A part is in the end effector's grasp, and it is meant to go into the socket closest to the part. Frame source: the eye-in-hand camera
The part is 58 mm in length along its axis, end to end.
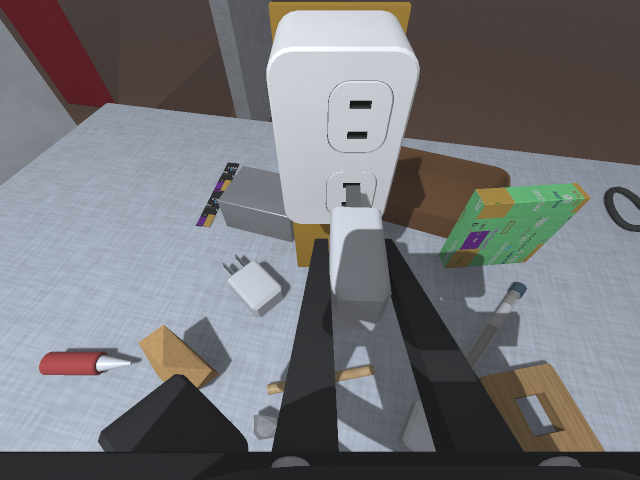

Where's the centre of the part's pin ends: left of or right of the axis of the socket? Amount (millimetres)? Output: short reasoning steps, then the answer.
Tip at [351, 196], socket at [350, 195]
Gap along the axis ≈ 8.0 mm
Pushed straight in, it lands at [350, 185]
Its miss has a component of 1.1 px right
Scale that way ≈ 2.07 px/mm
Offset = 1.1 / 2.07 = 0.5 mm
Final answer: Right, 0.5 mm
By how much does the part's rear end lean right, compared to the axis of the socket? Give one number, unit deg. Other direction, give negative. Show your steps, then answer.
Tip at [351, 196]
50 mm back along its center line: [355, 294]
If it were straight, that would be at [360, 295]
The difference has a component of 4.9 px left
At about 2.82 px/mm, that's 4.9 / 2.82 = 1.7 mm
Its rear end leans asin(1.7 / 50) = 2° that way, so its tip points right
Final answer: -2
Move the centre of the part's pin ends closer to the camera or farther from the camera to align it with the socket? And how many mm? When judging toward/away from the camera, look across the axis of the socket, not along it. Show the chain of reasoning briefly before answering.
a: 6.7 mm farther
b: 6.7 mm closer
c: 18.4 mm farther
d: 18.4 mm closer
Tip at [351, 196], socket at [350, 195]
Gap along the axis ≈ 8.0 mm
Pushed straight in, it lands at [350, 185]
Its miss has a component of 10.1 px closer to the camera
Scale that way ≈ 1.51 px/mm
Offset = 10.1 / 1.51 = 6.7 mm
Final answer: a
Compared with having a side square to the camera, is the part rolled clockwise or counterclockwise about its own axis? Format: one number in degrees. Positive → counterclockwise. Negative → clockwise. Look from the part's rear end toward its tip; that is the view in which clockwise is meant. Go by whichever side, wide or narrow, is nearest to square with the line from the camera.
-7
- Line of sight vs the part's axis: 44°
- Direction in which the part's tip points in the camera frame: [0.04, -0.79, 0.61]
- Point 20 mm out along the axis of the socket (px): [353, 226]
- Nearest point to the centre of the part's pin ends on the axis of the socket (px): [351, 206]
